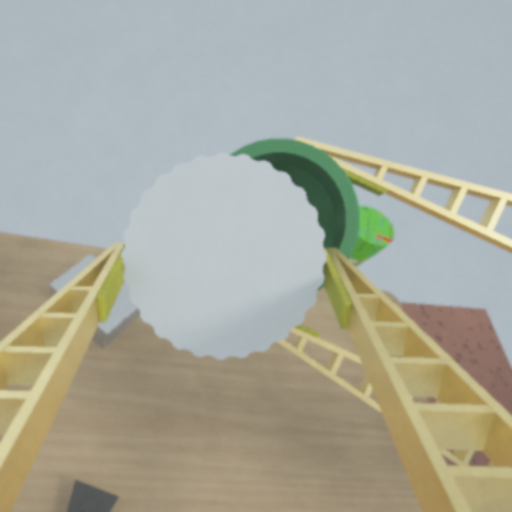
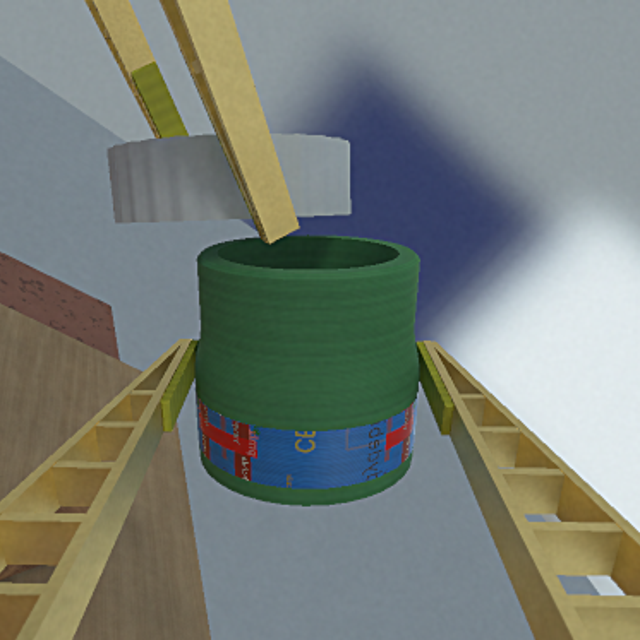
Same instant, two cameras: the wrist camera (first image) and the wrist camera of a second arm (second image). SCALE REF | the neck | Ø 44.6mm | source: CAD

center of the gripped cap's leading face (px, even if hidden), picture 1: [227, 259]
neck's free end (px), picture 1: [278, 219]
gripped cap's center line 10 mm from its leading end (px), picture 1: [223, 257]
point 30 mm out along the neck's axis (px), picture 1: [294, 205]
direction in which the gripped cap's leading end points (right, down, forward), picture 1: [0.14, -0.03, 0.99]
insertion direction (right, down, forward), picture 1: [0.01, -0.04, 1.00]
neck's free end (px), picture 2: [307, 251]
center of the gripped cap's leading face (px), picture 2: [234, 218]
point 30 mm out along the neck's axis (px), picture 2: [309, 85]
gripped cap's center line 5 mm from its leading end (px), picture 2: [232, 193]
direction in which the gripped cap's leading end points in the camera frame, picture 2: [0.04, 0.96, 0.29]
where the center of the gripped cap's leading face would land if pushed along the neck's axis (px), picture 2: [235, 244]
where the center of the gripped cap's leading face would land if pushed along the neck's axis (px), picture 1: [227, 259]

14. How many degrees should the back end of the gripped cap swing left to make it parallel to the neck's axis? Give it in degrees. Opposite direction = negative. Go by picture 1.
-7

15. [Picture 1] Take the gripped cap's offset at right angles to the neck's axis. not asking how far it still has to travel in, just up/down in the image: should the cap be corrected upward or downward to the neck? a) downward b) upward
b

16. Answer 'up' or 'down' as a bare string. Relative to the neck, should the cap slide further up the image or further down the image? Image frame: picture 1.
up

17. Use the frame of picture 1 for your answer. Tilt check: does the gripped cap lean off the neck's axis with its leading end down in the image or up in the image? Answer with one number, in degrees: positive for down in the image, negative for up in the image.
+1

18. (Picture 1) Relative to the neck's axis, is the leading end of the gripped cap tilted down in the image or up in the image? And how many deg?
1° down

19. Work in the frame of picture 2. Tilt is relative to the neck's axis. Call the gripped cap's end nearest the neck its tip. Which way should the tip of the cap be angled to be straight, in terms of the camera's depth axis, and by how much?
Away from the camera, 7°
